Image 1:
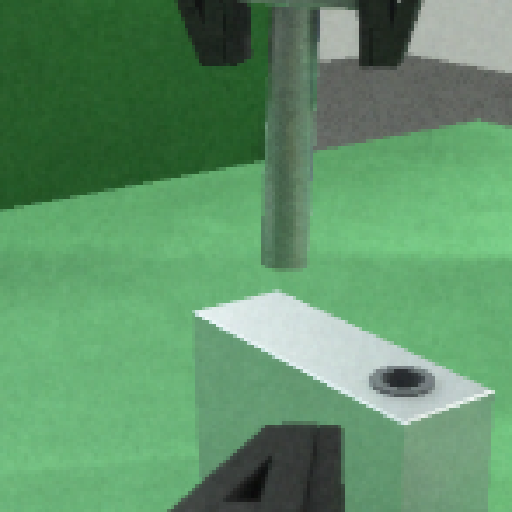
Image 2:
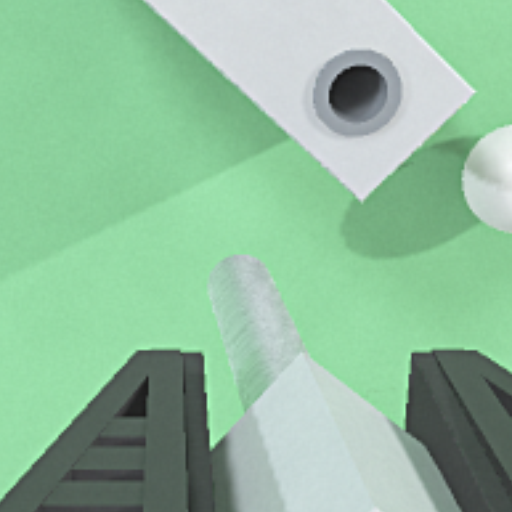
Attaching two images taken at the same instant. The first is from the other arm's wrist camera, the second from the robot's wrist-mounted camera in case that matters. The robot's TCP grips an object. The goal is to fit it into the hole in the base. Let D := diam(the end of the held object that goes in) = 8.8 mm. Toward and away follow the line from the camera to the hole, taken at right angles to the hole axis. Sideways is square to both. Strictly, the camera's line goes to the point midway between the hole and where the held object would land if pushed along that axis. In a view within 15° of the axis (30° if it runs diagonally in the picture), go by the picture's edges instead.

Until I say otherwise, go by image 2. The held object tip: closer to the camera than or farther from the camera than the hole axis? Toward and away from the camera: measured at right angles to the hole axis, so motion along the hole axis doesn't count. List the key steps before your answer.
Image 2: tip at (239, 285), hole at (358, 94)
Image 1: tip at (284, 264), hole at (402, 378)
Let g be the gap along the axis, d the offset away from image 2's camera, and s the offset to the right in image 2
s ≈ -27.0 mm
In image 2 it looks 10.4 mm out along the axis: 0.33 g + 0.92 d + 0.23 s = 10.4
In image 1 it looks 20.4 mm out along the axis: 0.91 g - 0.38 d + 0.15 s = 20.4
Solving: g = 29.9 mm, d = 7.3 mm
So: Farther
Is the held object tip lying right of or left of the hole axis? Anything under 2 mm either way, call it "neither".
Left
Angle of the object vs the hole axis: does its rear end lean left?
No
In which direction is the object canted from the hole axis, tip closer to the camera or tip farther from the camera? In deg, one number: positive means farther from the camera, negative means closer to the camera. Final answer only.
3
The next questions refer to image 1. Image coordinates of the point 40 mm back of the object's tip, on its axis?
(294, 42)
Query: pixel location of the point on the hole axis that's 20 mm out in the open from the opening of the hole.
(405, 287)
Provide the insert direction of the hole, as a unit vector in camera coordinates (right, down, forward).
[-0.03, 0.93, 0.37]
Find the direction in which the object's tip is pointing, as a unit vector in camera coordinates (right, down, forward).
[-0.08, 0.95, 0.30]
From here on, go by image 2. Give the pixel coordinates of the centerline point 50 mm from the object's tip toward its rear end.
(314, 476)
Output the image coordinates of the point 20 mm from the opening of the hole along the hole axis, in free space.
(387, 131)
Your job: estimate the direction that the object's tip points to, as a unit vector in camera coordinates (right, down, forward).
[-0.07, -0.33, 0.94]
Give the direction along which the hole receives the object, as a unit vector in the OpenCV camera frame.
[-0.04, -0.41, 0.91]
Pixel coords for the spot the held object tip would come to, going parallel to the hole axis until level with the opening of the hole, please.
(221, 207)
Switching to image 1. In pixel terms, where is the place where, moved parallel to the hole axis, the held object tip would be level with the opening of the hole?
(285, 409)
